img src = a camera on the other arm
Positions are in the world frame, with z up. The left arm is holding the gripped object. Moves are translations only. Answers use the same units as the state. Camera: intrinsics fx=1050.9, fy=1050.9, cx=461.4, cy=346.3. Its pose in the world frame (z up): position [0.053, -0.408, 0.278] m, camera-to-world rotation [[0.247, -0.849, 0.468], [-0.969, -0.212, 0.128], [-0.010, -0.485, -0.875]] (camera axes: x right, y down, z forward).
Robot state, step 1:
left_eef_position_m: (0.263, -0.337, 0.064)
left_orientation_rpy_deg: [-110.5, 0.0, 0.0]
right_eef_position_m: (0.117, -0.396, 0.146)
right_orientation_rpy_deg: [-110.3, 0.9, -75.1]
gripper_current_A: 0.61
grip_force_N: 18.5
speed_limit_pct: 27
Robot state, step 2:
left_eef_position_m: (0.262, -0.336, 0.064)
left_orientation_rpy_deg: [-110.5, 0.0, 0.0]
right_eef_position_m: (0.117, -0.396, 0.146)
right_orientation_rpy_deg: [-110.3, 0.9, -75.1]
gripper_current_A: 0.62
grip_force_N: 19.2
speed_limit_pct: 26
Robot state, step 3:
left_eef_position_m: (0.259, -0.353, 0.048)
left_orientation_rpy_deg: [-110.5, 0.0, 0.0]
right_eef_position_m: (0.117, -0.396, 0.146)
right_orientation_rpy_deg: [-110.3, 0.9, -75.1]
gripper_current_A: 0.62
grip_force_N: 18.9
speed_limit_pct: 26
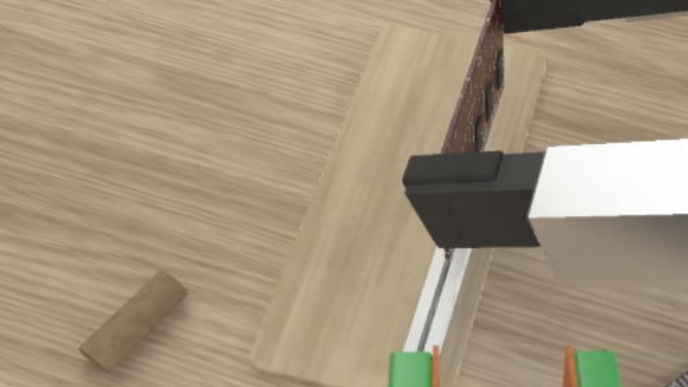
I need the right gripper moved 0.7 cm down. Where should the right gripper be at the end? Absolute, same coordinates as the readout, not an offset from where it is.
(0.117, -0.396, 0.139)
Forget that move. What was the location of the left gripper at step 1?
(0.263, -0.337, 0.064)
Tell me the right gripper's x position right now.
0.117
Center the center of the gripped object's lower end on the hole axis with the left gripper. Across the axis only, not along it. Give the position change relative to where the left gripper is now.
(-0.031, 0.001, 0.000)
